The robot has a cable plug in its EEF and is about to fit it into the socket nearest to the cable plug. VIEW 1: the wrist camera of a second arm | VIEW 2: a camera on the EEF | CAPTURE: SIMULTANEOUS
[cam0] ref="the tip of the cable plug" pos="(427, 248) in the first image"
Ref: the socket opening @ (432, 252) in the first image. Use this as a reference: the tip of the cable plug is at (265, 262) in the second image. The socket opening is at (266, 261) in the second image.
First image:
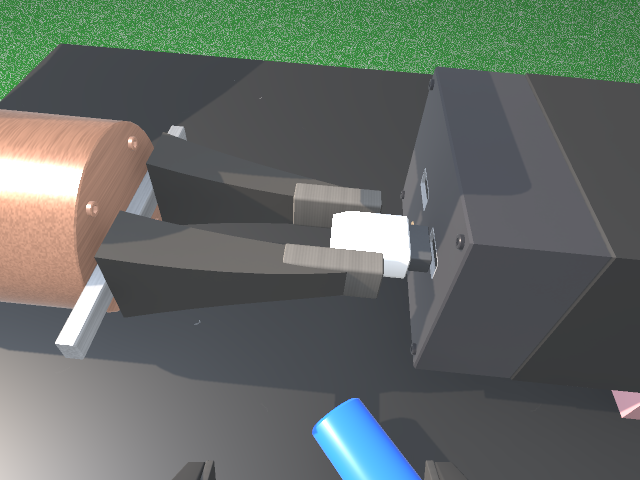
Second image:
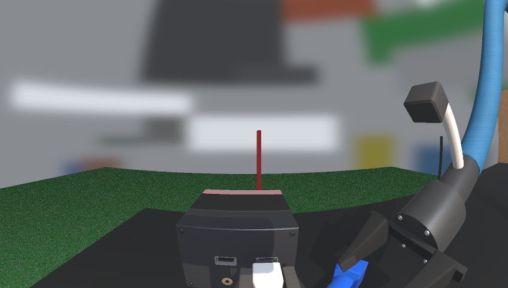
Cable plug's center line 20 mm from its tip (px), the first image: (373, 243)
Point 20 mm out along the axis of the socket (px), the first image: (377, 247)
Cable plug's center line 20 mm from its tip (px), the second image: (267, 277)
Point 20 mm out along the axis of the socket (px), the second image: (268, 276)
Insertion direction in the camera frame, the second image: [0.00, 0.00, 1.00]
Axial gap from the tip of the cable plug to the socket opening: 1.7 mm
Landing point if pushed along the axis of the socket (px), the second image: (265, 261)
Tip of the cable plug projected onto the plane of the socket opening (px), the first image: (432, 249)
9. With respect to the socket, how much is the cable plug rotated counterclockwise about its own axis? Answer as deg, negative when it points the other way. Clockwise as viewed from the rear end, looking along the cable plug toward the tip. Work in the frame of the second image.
0
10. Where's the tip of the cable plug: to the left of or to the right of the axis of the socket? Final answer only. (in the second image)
Left
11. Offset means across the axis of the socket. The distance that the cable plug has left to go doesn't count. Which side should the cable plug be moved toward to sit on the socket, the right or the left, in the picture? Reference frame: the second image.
right
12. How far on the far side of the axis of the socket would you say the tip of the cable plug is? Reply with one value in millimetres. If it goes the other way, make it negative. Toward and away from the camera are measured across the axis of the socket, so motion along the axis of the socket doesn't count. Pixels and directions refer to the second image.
-0.6
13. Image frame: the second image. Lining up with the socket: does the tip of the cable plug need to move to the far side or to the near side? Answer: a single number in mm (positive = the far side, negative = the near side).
0.6
